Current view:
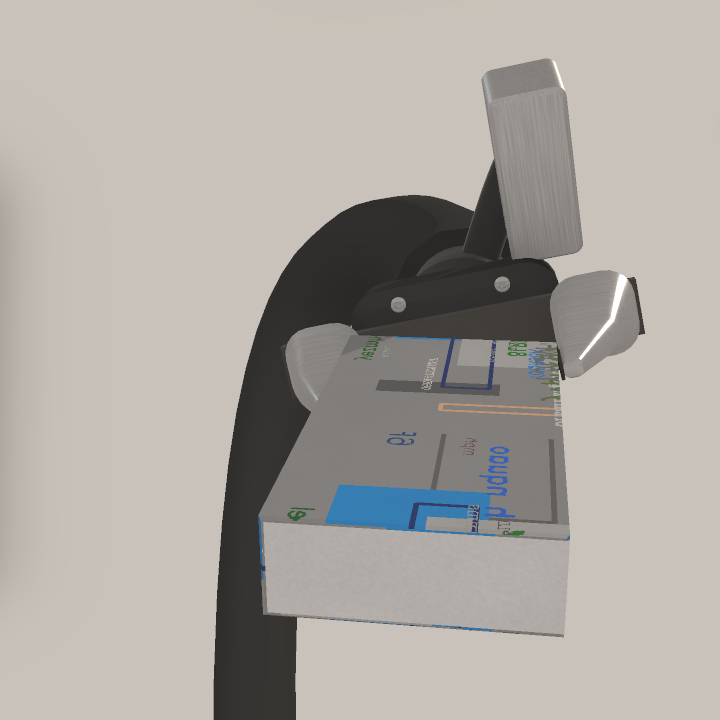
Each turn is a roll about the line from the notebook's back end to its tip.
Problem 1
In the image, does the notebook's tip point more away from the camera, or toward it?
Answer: toward

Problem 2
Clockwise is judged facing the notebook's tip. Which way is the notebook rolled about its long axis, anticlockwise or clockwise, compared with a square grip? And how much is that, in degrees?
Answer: clockwise, 13 degrees
